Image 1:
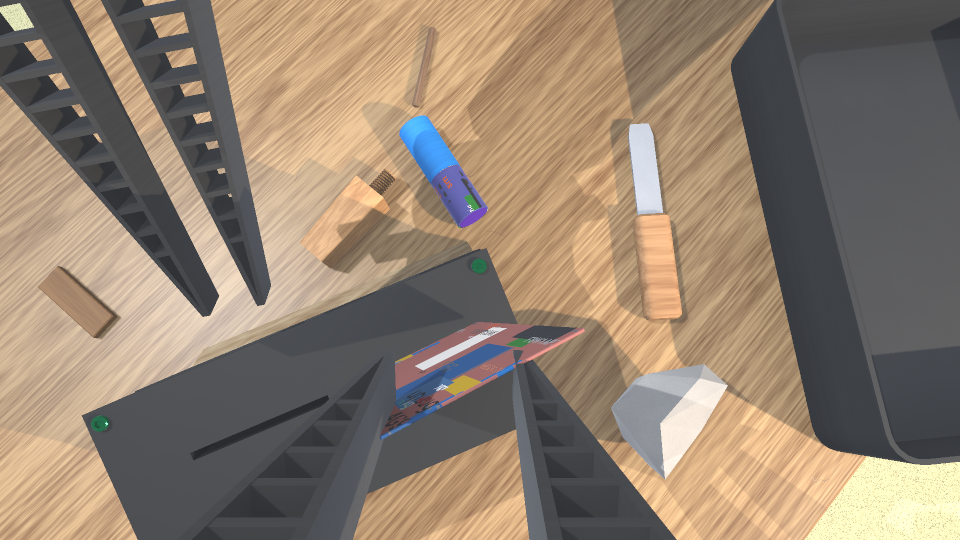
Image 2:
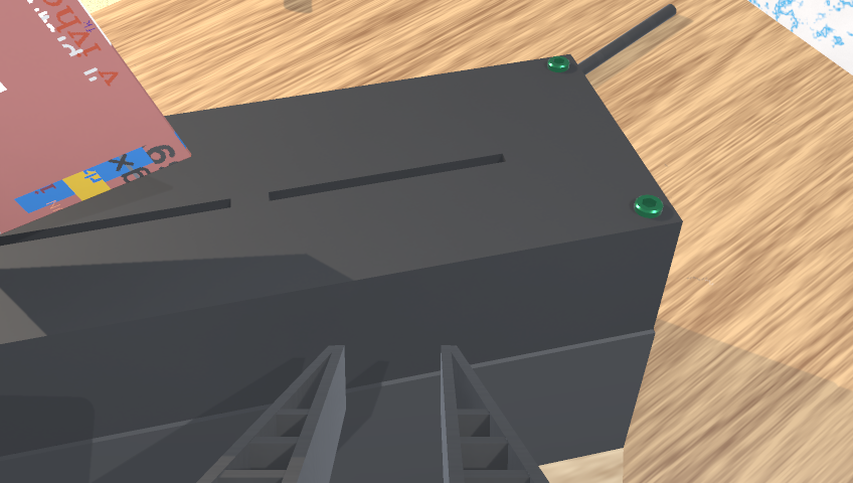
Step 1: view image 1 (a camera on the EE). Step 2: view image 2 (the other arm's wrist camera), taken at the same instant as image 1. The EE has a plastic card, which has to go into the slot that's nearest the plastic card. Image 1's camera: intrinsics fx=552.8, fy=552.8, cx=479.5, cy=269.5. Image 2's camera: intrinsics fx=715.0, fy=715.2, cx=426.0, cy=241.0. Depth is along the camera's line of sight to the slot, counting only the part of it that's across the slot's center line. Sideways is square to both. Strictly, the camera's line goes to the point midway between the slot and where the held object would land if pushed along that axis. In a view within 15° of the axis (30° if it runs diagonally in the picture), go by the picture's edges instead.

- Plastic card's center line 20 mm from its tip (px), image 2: [8, 131]
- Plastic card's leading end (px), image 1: [414, 353]
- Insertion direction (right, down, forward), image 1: [-0.07, -0.02, 1.00]
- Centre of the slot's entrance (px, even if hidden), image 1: [416, 361]
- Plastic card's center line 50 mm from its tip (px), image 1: [448, 365]

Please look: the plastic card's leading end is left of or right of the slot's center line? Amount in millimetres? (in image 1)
0 mm
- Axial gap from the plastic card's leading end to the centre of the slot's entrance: 11 mm
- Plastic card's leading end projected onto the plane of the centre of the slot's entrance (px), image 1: [416, 348]
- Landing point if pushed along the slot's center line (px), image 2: [94, 239]
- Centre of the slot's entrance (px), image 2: [105, 223]

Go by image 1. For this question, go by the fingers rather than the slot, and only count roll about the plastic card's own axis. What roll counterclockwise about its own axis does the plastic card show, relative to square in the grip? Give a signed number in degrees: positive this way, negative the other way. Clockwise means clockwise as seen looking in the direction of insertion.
25

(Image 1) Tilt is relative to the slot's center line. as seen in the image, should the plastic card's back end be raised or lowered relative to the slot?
it should be lowered.

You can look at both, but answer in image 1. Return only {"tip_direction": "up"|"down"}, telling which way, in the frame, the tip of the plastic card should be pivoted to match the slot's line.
{"tip_direction": "up"}

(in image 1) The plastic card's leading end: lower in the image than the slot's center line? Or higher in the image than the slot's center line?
Higher

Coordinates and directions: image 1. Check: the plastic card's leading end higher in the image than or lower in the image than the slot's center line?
Higher

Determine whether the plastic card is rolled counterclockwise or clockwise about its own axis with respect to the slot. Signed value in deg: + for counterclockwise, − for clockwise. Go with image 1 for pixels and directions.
1

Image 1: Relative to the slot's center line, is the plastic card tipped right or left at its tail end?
Right
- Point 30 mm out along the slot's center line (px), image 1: [413, 377]
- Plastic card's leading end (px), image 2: [75, 203]
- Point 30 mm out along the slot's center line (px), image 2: [49, 112]
